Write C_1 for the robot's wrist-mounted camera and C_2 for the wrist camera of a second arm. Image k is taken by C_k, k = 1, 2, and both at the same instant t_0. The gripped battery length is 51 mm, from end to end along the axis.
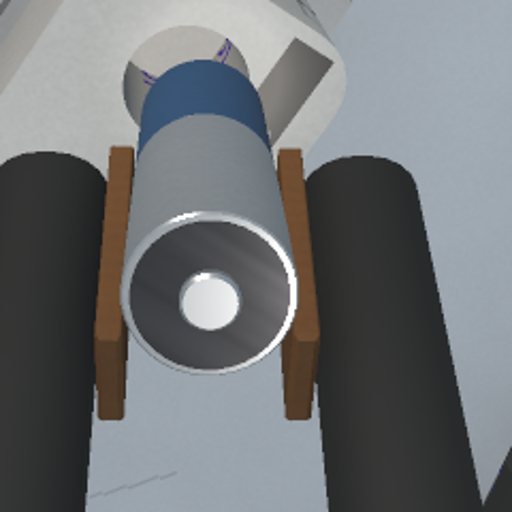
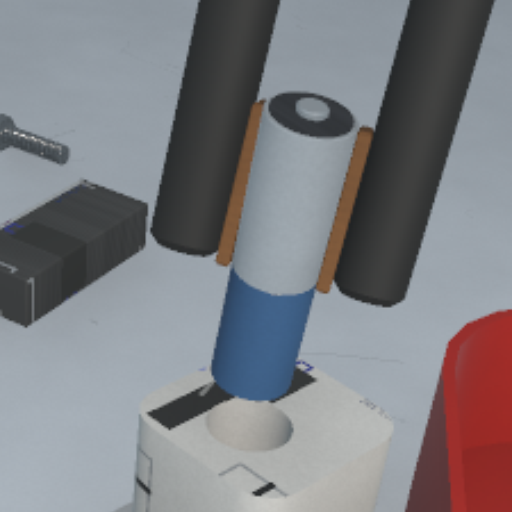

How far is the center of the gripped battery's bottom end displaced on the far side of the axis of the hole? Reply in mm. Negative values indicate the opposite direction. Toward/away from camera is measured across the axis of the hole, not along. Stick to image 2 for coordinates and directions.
0.4
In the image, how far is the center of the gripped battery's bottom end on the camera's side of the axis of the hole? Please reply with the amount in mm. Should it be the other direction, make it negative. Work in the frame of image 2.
-0.4
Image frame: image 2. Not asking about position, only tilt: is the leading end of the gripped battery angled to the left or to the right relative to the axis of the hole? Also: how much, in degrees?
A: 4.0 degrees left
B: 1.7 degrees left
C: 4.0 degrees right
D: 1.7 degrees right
A
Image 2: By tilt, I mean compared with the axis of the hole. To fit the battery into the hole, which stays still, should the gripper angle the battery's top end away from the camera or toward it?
Angle the top end 4.7 degrees away from the camera.
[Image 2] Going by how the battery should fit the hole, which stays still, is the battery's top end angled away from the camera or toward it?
The top end is angled 4.7 degrees toward the camera.
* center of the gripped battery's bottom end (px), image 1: (202, 118)
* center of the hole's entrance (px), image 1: (186, 86)
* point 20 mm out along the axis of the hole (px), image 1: (201, 147)
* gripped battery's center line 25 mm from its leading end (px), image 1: (205, 190)
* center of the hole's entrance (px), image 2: (249, 424)
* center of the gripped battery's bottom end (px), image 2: (250, 375)
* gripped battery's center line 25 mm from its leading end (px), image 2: (278, 256)
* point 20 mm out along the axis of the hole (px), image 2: (263, 330)
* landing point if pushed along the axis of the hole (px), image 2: (244, 422)
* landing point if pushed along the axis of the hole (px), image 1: (195, 88)
